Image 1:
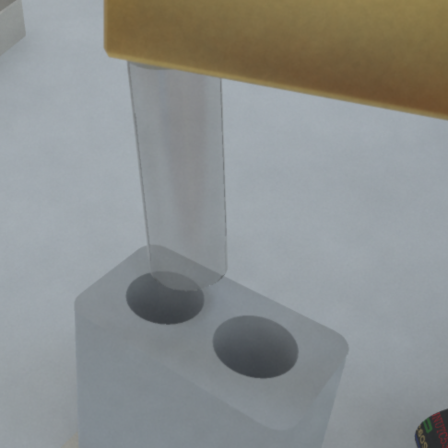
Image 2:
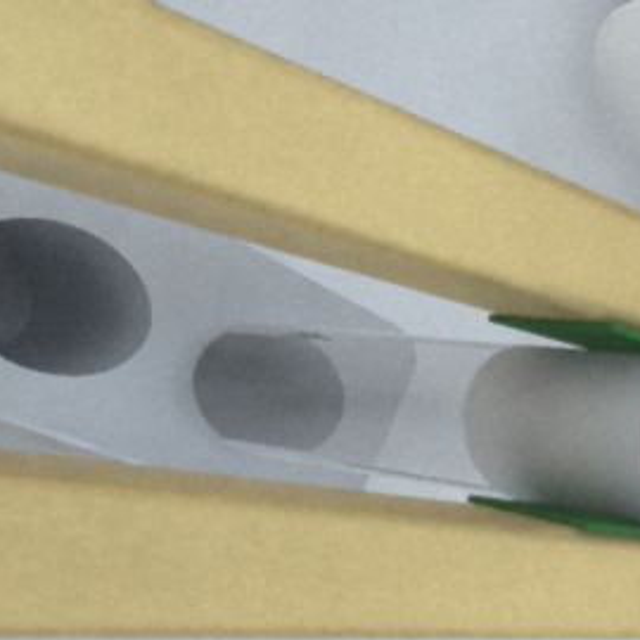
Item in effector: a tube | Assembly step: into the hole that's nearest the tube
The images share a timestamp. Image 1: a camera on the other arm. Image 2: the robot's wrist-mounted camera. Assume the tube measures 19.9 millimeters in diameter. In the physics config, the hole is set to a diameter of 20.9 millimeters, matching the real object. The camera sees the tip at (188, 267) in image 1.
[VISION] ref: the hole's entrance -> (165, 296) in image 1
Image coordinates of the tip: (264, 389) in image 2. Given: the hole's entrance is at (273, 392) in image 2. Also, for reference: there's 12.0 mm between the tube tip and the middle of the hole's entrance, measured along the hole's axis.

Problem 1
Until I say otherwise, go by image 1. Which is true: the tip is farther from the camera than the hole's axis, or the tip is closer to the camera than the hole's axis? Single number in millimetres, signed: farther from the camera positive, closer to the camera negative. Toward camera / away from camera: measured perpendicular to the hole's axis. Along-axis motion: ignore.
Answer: -2
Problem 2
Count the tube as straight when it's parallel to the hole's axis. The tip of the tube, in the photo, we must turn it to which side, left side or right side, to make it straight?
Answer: left
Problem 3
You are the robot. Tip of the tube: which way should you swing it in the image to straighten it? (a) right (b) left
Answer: b
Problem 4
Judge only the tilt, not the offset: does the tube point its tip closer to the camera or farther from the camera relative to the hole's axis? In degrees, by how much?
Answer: 1° closer
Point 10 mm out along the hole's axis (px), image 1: (167, 267)
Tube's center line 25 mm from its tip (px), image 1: (182, 184)
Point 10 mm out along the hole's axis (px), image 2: (302, 397)
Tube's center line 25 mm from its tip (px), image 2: (371, 403)
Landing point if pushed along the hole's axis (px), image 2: (229, 383)
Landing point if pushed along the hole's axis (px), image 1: (185, 303)
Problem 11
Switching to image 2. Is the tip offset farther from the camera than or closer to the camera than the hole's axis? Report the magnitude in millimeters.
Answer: 6 mm closer
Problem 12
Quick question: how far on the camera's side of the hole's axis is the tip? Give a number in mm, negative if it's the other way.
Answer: +6
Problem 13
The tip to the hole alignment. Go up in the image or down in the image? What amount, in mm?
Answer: 0 mm
